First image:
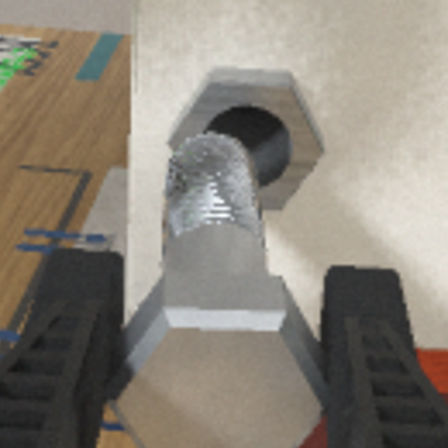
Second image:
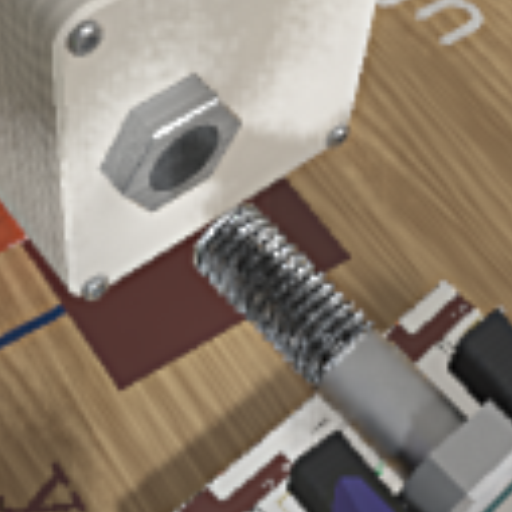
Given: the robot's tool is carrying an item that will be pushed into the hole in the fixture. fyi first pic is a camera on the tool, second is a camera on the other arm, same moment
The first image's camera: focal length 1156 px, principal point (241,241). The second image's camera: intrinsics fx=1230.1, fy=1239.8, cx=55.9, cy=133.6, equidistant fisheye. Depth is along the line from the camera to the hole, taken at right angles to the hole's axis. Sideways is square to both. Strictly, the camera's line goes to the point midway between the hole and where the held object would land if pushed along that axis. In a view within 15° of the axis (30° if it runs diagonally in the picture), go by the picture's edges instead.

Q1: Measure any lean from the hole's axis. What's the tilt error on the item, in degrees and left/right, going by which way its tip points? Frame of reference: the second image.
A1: 3.1° left

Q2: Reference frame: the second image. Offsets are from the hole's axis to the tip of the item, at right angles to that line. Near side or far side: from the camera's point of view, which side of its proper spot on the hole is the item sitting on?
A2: Near side

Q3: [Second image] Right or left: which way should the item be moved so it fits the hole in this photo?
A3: right

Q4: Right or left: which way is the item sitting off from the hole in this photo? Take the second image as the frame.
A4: left

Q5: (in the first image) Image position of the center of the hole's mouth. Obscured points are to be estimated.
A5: (246,148)

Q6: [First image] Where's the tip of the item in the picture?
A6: (211,173)

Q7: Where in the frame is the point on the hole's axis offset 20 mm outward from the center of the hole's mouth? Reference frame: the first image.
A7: (244,193)

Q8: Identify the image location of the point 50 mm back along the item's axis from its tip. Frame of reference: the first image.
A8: (216,325)

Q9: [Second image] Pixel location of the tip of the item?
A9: (222,234)

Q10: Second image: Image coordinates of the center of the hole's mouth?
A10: (184,158)

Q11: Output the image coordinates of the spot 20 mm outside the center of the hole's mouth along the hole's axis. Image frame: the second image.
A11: (248,229)

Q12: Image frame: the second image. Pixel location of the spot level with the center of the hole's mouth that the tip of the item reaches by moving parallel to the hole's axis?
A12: (160,163)

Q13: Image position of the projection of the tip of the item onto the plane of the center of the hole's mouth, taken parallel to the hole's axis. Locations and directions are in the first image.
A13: (215,130)
